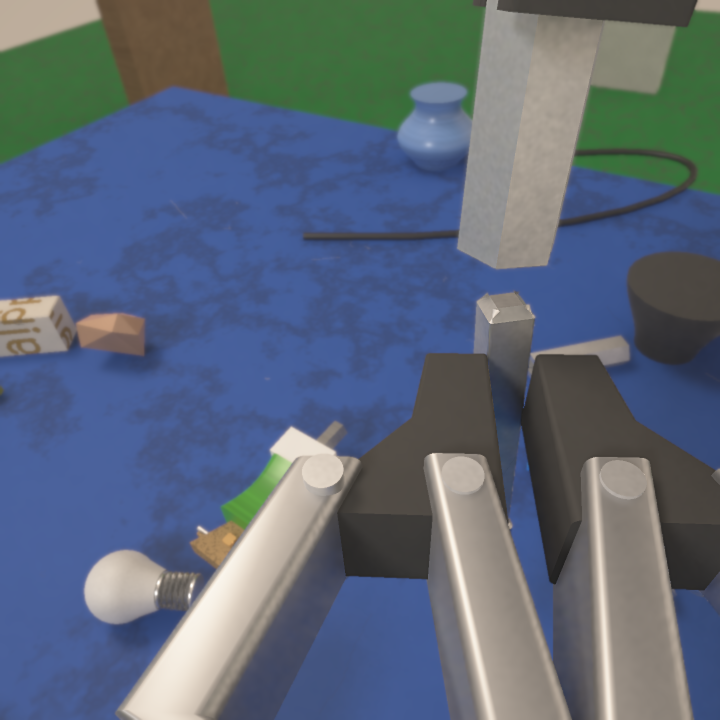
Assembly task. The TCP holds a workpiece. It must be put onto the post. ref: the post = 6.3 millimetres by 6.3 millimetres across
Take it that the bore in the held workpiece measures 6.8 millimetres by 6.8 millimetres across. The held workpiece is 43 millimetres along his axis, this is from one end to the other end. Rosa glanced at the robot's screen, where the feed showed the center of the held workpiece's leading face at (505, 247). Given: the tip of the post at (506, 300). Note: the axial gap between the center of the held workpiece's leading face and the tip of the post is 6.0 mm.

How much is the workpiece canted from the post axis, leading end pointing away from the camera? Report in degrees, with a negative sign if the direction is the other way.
0.9
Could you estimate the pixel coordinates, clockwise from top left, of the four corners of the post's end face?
(481, 293), (517, 288), (531, 307), (493, 312)
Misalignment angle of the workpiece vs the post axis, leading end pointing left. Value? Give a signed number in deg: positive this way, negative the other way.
4.5
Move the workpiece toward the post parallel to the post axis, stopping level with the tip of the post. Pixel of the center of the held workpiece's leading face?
(502, 287)
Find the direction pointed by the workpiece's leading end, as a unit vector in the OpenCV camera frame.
[-0.01, 0.79, 0.61]
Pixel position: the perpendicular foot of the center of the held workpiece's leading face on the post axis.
(509, 259)
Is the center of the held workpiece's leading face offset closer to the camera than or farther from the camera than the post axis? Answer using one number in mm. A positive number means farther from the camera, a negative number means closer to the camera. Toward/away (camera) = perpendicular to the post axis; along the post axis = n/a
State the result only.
3.5
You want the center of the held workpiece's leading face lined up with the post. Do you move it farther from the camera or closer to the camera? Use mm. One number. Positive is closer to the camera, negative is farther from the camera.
3.5
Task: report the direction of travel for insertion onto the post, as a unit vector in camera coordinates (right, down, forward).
[0.07, 0.81, 0.59]
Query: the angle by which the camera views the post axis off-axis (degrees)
59.8
